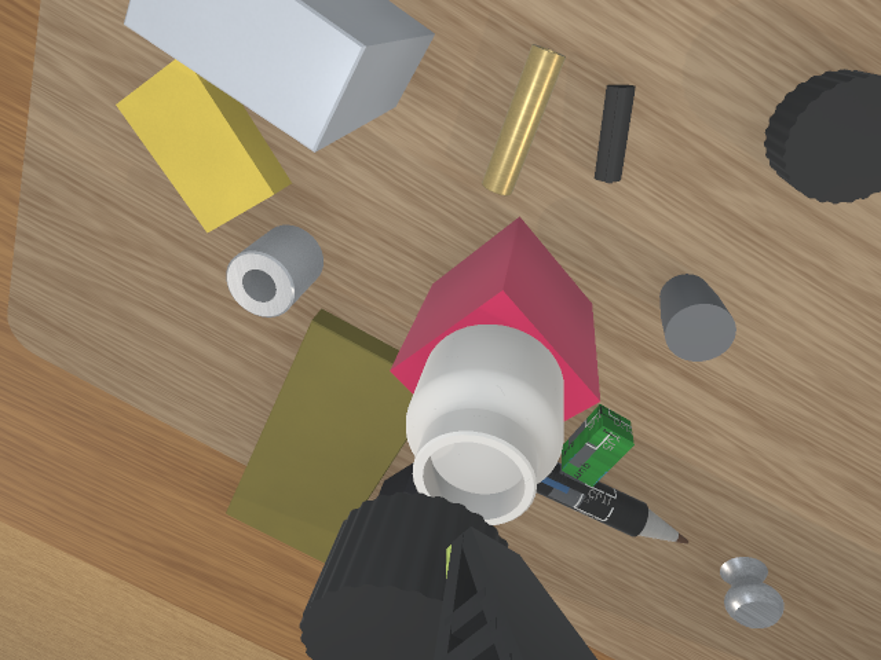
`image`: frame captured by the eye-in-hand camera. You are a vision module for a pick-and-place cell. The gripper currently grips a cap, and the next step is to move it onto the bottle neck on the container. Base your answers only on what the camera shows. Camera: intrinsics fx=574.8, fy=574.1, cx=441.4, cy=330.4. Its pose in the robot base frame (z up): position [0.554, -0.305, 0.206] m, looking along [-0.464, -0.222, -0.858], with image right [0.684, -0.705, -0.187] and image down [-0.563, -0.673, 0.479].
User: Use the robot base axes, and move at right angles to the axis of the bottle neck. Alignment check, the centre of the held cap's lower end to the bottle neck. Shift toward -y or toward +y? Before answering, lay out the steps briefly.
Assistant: Move to the right ≈ 6.3 mm, along [0.58, -0.81, 0.00]
Move further from the camera ≈ 3.1 mm, along [-0.81, -0.58, 0.00]
y: 6.3 × -0.81 + 3.1 × -0.58 = -6.9 mm
Final answer: -y

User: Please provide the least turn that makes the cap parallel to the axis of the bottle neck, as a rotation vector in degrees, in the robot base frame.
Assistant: [0, 0, 0]

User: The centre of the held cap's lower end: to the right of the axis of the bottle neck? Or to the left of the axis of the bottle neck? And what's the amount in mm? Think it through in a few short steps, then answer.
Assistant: Leading end at (425, 559), bottle neck at (473, 482)
Gap along the axis ≈ 26.6 mm
Pushed straight on, it lands at (449, 466)
Its miss has a component of 26.9 px to the left
Scale that way ≈ 4.28 px/mm
Offset = 26.9 / 4.28 = 6.3 mm
Final answer: Left, 6.3 mm

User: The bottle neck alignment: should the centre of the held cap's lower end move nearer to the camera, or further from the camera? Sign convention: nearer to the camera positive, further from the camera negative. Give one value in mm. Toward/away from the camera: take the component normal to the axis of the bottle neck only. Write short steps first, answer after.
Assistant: Leading end at (425, 559), bottle neck at (473, 482)
Gap along the axis ≈ 26.6 mm
Pushed straight on, it lands at (449, 466)
Its miss has a component of 9.9 px nearer to the camera
Scale that way ≈ 3.16 px/mm
Offset = 9.9 / 3.16 = 3.1 mm
Final answer: -3.1

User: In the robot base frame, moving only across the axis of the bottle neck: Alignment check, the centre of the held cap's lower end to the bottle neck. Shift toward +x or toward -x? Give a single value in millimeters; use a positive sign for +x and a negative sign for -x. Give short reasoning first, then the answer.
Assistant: Move to the right ≈ 6.3 mm, along [0.58, -0.81, 0.00]
Move further from the camera ≈ 3.1 mm, along [-0.81, -0.58, 0.00]
x: 6.3 × 0.58 + 3.1 × -0.81 = 1.1 mm
Final answer: +1.1

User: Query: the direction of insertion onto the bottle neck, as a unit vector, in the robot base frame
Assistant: [0.00, 0.00, -1.00]
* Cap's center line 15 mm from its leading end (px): (406, 631)
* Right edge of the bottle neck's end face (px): (532, 497)
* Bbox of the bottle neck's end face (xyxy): [414, 434, 534, 525]
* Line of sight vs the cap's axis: 52 degrees
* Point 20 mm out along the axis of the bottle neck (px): (459, 551)
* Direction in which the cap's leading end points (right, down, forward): [0.19, -0.48, 0.86]
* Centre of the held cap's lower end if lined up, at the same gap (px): (454, 578)
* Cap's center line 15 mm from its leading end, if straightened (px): (406, 631)
